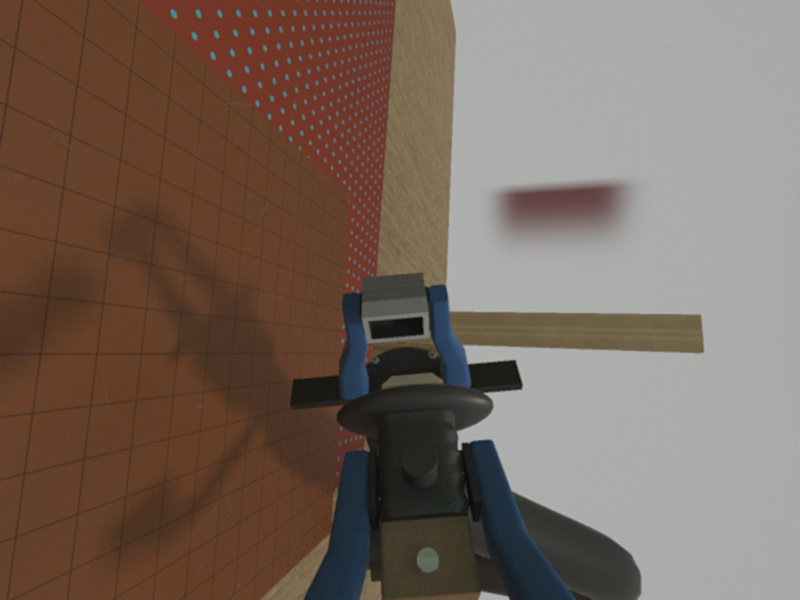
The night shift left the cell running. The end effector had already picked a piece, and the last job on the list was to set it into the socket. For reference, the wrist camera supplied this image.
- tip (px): [412, 380]
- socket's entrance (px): [396, 328]
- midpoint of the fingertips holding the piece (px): [419, 456]
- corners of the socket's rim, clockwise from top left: [368, 321], [423, 316], [424, 335], [371, 339]
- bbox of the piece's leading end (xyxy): [391, 372, 431, 387]
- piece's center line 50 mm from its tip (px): [426, 538]
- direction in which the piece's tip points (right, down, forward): [-0.05, -0.70, 0.71]
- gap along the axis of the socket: 25.1 mm
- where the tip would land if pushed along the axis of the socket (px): [407, 326]
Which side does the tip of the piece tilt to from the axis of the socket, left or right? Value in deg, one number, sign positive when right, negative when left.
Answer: 0
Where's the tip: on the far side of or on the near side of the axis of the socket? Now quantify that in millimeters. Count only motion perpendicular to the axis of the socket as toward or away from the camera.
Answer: near side, 0.3 mm
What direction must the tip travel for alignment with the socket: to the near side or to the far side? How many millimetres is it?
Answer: far side, 0.3 mm
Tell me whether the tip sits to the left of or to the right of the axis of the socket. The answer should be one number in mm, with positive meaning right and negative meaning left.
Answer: 4.2
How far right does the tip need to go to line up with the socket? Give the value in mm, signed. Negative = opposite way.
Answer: -4.2
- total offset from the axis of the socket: 4.2 mm
